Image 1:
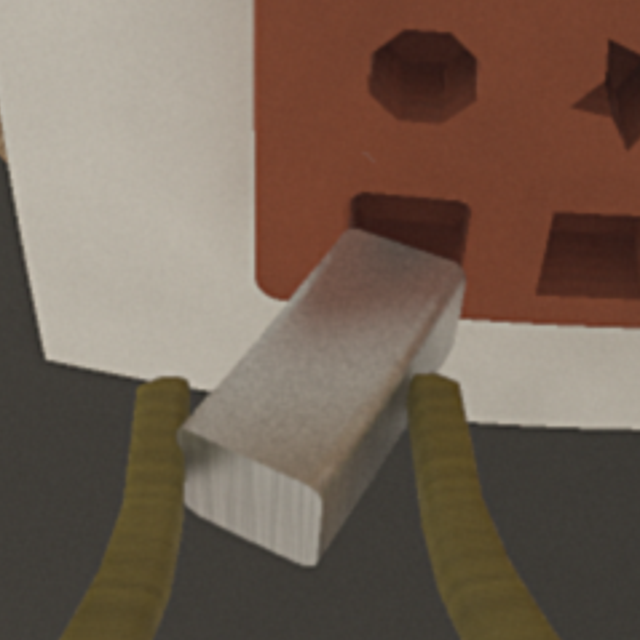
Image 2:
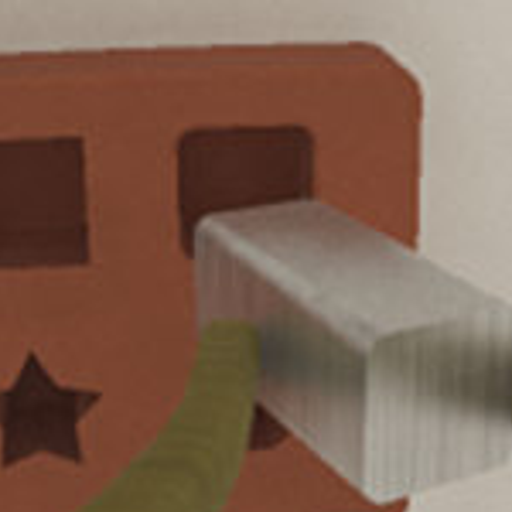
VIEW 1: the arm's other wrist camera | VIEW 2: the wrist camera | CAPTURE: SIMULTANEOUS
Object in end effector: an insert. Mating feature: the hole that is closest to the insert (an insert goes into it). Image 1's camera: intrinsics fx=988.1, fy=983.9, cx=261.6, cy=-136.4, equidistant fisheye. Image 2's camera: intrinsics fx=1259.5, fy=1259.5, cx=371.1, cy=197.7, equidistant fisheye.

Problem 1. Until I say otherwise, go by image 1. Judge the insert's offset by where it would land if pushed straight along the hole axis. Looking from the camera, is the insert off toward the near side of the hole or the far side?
Near side
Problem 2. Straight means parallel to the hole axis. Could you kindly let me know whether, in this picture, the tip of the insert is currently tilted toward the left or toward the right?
The tip is tilted toward the right.
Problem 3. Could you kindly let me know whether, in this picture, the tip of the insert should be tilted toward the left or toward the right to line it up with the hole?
The tip should be tilted toward the left.
